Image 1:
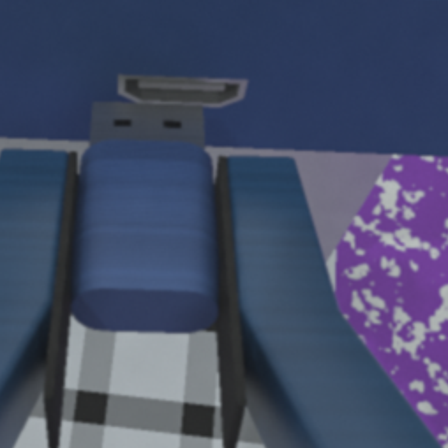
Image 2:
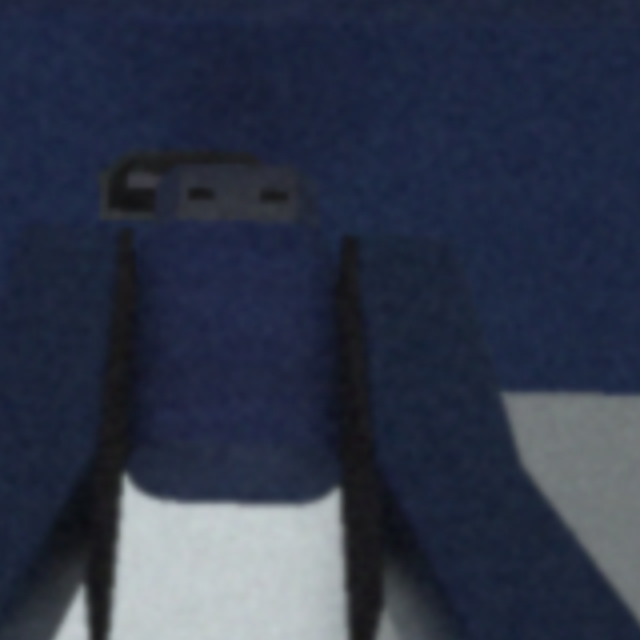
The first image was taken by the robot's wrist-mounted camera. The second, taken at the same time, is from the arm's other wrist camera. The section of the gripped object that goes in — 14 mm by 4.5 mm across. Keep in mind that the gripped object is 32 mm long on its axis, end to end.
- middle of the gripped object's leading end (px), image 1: (147, 115)
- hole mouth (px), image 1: (181, 91)
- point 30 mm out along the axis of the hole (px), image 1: (176, 314)
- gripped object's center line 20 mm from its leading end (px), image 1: (145, 229)
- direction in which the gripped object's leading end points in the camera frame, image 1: [0.03, -0.71, 0.71]
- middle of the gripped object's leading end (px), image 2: (237, 182)
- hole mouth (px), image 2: (189, 185)
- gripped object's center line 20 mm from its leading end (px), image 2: (234, 352)
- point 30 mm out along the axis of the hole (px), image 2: (182, 343)
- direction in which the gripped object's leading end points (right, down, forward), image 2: [0.03, -0.71, 0.71]
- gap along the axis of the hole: 2.9 mm
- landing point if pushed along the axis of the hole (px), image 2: (236, 171)
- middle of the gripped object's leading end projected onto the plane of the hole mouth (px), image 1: (147, 96)
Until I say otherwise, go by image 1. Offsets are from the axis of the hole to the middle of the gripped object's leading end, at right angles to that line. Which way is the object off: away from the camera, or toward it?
away
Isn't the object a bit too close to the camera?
No
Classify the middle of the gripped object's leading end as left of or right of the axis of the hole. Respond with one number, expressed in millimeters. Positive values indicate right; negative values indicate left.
-4.3
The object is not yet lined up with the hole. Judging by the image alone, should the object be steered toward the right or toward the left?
Toward the right
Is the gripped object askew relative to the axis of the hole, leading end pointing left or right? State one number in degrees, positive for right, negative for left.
-1
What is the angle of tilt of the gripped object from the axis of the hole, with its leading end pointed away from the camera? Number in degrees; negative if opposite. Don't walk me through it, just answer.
19
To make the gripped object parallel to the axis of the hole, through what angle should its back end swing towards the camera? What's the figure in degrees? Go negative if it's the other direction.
-19
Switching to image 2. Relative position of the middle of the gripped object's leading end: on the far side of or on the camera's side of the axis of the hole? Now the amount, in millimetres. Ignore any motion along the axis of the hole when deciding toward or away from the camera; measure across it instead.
1.4 mm to the camera's side
